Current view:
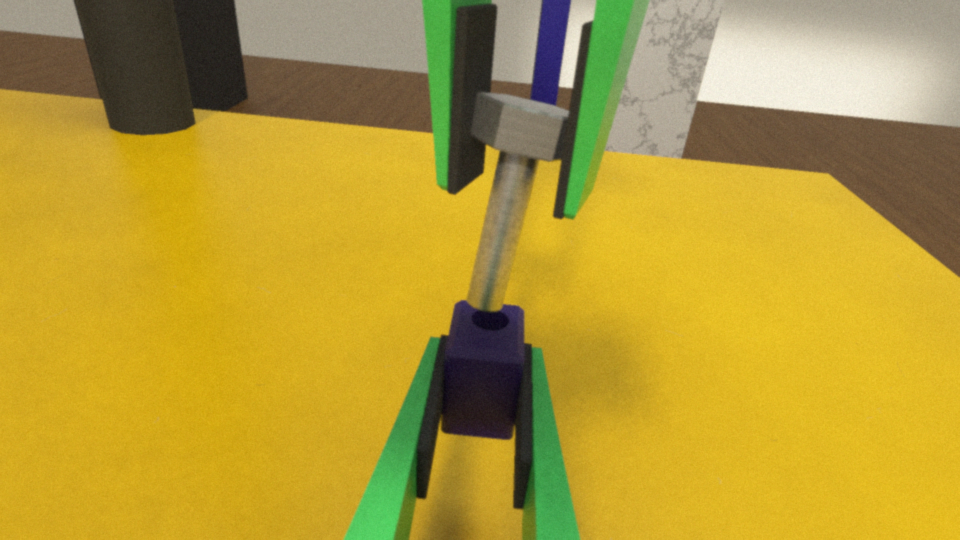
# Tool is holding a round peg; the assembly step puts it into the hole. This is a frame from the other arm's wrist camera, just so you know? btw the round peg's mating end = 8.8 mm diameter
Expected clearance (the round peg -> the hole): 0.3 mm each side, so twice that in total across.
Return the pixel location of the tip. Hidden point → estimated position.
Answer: (483, 303)
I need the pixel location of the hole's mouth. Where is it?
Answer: (490, 319)
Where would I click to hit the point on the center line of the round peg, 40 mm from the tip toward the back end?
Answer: (524, 135)
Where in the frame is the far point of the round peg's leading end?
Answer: (484, 297)
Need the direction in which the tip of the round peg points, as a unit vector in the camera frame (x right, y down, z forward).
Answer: [-0.22, 0.90, 0.38]
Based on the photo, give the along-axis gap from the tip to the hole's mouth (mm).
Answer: 5.5 mm
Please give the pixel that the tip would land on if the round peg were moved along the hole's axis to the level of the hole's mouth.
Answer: (482, 322)
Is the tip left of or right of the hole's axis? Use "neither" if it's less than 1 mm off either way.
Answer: Left
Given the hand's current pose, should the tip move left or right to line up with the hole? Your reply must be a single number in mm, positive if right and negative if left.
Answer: 1.9
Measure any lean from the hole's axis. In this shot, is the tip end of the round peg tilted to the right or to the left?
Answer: It's tilted to the left.
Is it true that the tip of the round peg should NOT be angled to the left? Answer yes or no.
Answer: yes
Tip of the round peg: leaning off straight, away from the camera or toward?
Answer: Toward
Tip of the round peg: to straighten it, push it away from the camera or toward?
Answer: Away
